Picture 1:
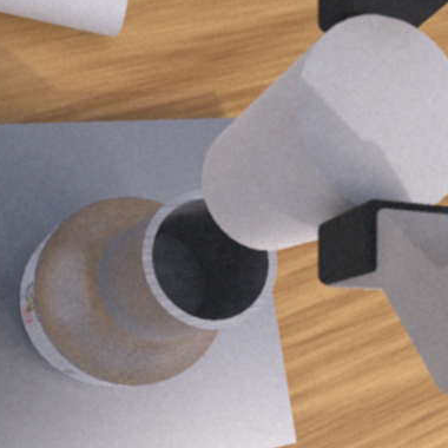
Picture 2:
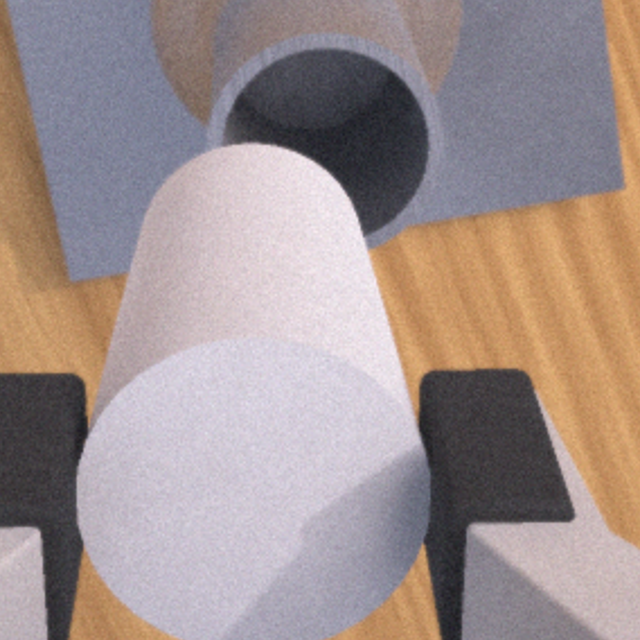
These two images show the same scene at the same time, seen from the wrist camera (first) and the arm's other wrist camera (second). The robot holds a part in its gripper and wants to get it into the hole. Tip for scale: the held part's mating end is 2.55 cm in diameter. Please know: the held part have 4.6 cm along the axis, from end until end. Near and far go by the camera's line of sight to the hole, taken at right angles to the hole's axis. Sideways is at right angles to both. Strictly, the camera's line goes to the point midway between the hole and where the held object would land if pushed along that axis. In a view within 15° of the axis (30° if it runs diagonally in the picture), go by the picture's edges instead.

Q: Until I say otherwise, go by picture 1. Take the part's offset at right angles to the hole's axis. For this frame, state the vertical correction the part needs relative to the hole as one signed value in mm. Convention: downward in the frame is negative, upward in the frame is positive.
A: -8.5 mm
